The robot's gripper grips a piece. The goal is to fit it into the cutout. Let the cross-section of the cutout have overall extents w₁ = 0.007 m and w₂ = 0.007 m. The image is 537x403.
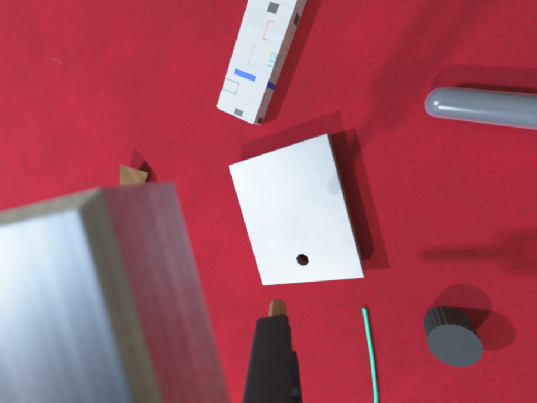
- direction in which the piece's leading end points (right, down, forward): [0.07, -0.10, 0.99]
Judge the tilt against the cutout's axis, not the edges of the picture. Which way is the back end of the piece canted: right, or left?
It's canted right.
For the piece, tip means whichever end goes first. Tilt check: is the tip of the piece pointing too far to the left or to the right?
left
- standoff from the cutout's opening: 44 mm
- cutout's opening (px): x=302, y=259
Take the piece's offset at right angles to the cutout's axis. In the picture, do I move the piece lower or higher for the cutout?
Move it higher in the picture.
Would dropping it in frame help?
No
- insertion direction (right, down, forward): [0.41, -0.18, 0.89]
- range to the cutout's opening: 15.3 cm
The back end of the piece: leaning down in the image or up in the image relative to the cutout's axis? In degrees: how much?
Can't tell exactly from this view: somewhere between 13.0 degrees up and 16.0 degrees down. A closer look or another angle would help.
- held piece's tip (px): x=278, y=306
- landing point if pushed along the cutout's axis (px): x=307, y=263
